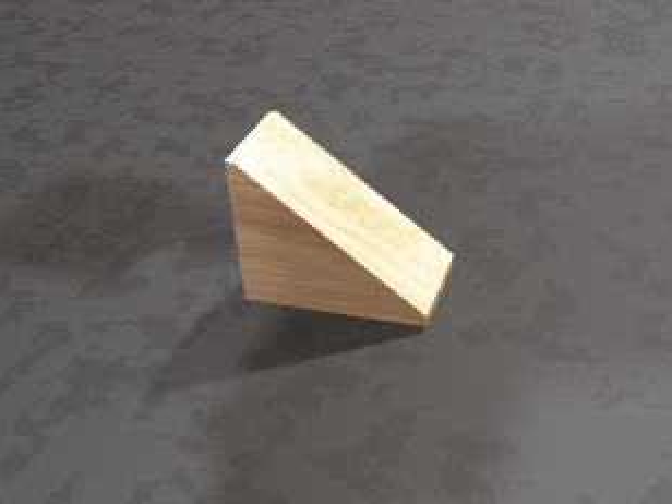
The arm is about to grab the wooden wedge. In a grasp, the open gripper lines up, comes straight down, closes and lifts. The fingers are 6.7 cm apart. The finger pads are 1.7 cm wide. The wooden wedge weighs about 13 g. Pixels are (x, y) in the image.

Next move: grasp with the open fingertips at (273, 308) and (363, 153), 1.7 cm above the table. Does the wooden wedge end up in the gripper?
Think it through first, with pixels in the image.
Way in: clear.
The fingers overlap it by 1.4 cm from their tips.
Width at the pads: 2.4 cm
Once gripped, the pads press on it head-on.
Weight: about 13 g
Center of mass: (322, 233), 0.1 cm horizontally from the middle of where it's gripped
The pads can hold that.
Answer: Yes.
